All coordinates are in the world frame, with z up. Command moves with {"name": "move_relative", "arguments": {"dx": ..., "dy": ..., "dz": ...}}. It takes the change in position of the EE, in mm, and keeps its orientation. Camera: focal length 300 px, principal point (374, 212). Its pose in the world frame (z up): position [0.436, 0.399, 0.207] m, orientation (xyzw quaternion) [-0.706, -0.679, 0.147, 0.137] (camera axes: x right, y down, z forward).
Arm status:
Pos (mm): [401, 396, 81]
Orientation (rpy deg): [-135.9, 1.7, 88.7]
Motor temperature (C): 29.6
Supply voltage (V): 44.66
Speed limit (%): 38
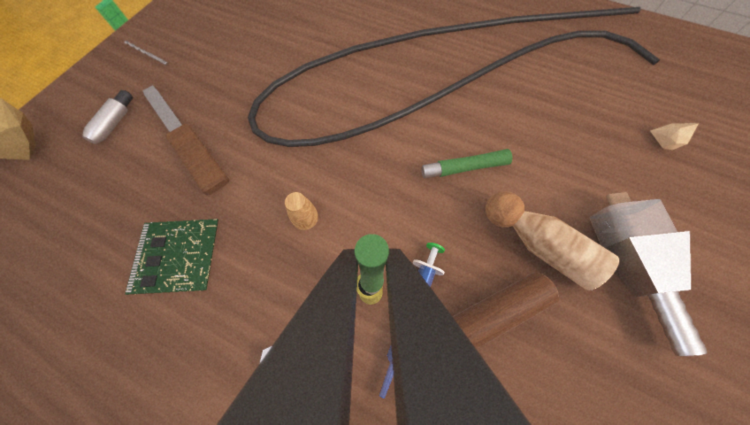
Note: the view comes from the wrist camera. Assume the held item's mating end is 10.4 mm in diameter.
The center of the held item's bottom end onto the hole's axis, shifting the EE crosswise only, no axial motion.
{"name": "move_relative", "arguments": {"dx": -1, "dy": -2, "dz": 0}}
